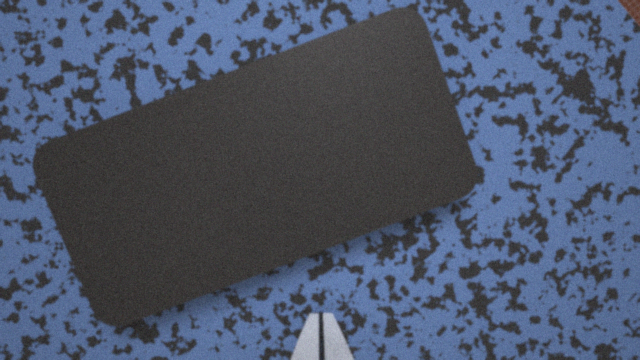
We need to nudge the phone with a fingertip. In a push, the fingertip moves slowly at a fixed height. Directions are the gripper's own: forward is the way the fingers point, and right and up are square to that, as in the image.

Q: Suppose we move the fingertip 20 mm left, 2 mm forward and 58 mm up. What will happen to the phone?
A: It slides along with almost no turn.

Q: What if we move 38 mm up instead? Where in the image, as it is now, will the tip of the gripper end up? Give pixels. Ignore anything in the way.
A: (319, 235)
